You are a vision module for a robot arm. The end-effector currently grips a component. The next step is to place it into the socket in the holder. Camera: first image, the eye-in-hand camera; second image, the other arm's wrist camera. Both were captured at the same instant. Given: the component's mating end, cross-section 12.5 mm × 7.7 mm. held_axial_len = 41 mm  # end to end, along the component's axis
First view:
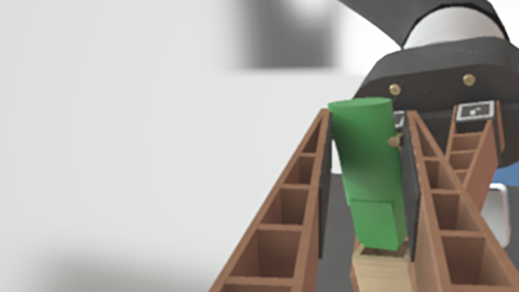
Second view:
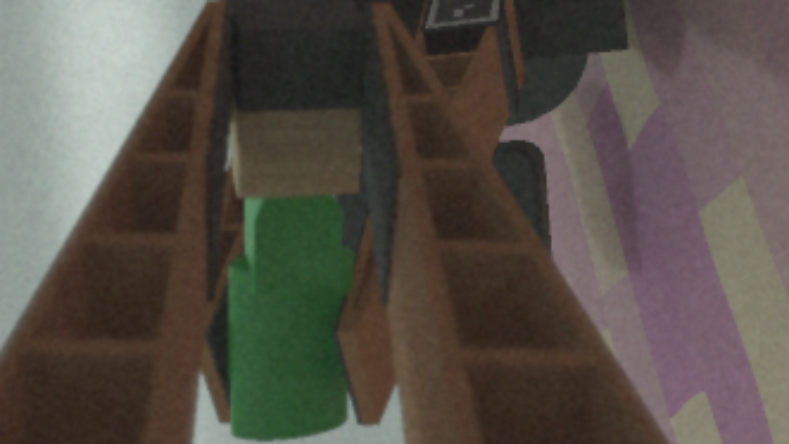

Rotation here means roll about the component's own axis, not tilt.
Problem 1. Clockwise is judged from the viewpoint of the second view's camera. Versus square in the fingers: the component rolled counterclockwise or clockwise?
Counterclockwise
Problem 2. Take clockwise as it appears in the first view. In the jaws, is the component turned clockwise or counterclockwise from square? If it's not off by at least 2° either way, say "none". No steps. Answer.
Clockwise
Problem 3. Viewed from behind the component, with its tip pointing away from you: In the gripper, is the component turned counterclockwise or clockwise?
Clockwise
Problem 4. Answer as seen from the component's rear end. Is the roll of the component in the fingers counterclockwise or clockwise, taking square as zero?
Clockwise
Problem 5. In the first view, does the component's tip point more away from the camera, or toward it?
Away
